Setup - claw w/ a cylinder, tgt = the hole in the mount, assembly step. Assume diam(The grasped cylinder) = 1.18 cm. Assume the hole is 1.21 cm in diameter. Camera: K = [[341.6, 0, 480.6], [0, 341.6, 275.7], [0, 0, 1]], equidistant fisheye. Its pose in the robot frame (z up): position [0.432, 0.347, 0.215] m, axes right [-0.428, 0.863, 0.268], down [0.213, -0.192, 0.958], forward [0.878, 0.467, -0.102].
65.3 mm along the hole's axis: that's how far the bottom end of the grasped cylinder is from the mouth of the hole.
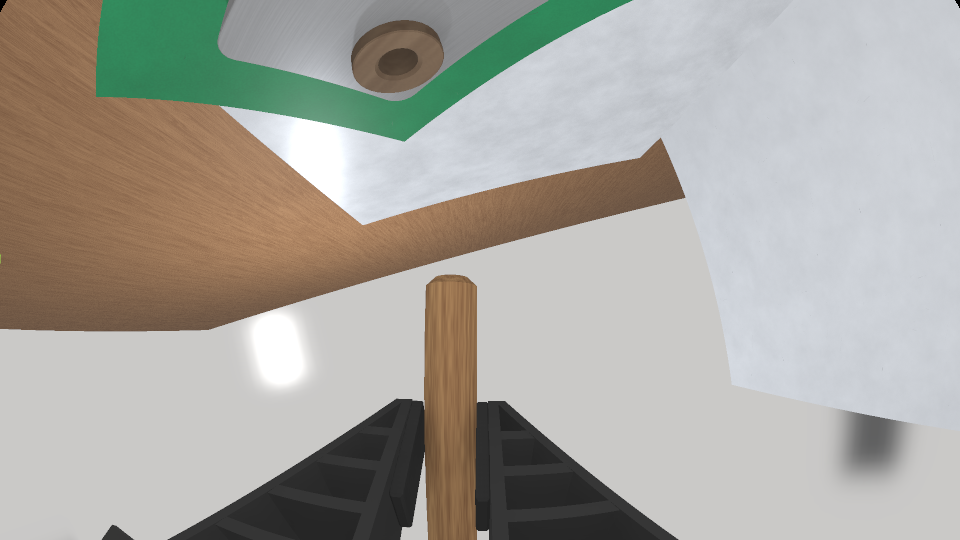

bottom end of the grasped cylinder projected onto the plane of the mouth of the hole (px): [398, 65]
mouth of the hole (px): [398, 64]
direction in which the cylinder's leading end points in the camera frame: [0.00, -0.98, 0.22]
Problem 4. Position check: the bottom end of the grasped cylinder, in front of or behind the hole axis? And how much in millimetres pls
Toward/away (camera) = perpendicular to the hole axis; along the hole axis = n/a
0.0 mm
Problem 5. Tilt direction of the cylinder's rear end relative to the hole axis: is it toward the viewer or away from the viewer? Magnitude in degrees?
6° toward
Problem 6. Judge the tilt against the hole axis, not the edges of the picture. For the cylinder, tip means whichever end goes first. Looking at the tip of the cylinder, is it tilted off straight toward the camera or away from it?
Away
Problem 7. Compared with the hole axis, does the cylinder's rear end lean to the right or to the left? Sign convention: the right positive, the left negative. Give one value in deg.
-16
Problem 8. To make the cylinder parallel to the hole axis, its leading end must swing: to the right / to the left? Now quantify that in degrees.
16° left
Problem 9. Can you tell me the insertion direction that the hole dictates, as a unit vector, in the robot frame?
[0.00, 0.00, -1.00]
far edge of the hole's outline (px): [401, 77]
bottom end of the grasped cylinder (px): [451, 278]
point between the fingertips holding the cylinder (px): [451, 419]
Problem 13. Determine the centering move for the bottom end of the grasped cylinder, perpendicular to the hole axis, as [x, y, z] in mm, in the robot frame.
[-0.1, 0.1, 0.0]
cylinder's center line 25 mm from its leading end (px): [450, 387]
